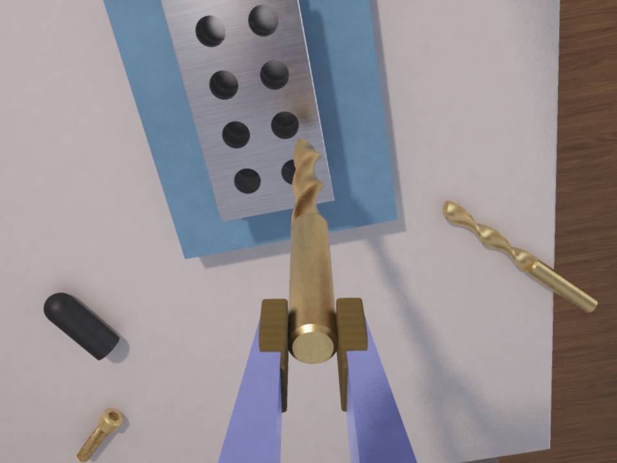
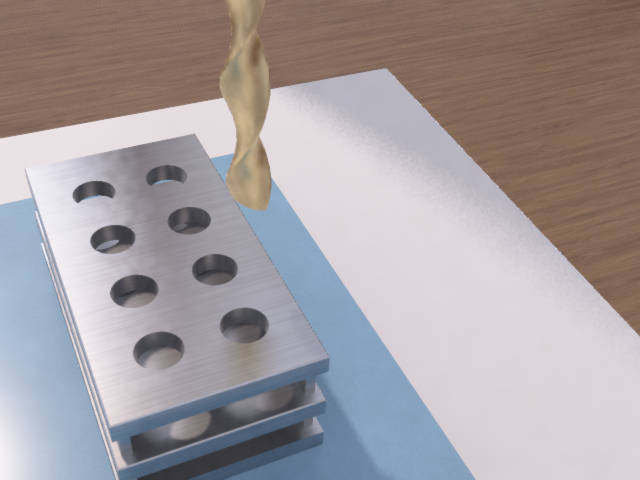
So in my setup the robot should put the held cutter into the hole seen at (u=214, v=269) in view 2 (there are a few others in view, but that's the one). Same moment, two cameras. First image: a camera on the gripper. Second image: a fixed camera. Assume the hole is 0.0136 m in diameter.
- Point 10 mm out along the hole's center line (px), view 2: [213, 244]

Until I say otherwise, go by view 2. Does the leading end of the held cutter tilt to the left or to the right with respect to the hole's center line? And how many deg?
Right, 1°

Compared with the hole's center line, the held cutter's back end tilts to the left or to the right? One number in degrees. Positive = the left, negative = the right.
1
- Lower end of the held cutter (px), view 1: [307, 149]

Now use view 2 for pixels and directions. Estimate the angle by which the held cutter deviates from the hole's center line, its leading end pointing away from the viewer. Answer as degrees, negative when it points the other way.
4
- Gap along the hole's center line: 28 mm
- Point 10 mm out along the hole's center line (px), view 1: [285, 130]

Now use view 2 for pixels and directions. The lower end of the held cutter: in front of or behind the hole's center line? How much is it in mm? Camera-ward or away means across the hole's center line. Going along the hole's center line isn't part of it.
In front, 2 mm
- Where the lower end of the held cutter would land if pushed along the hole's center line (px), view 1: [305, 132]
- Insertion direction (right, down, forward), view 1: [-0.04, -0.42, 0.91]
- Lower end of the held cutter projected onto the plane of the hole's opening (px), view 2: [249, 273]
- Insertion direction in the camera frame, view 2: [-0.05, 0.75, 0.66]
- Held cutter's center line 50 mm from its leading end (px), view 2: [243, 40]
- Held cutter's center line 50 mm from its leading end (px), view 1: [308, 197]
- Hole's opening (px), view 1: [285, 125]
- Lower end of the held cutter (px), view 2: [249, 199]

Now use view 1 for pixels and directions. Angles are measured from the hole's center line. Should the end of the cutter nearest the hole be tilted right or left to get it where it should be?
left

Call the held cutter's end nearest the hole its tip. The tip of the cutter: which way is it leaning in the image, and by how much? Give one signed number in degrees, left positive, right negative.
-2°
